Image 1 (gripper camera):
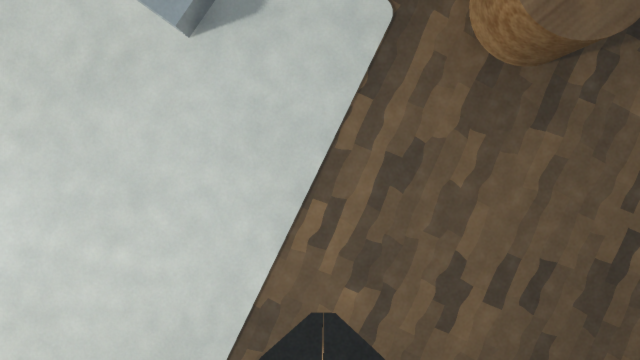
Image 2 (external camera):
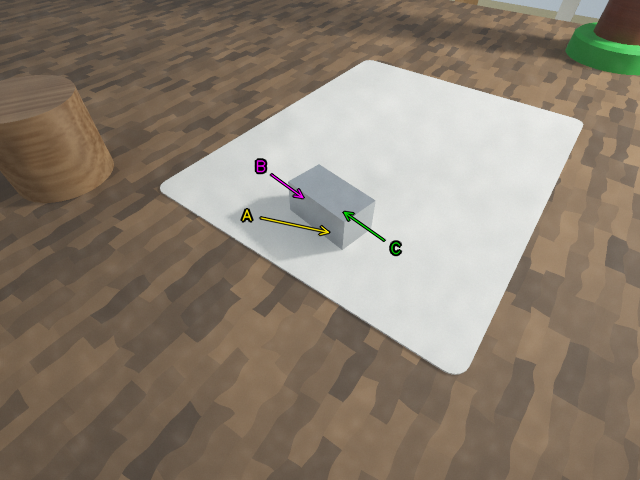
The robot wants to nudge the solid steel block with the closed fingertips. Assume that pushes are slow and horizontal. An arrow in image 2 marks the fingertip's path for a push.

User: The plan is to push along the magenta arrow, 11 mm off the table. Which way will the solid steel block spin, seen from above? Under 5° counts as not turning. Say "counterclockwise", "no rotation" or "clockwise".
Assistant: counterclockwise
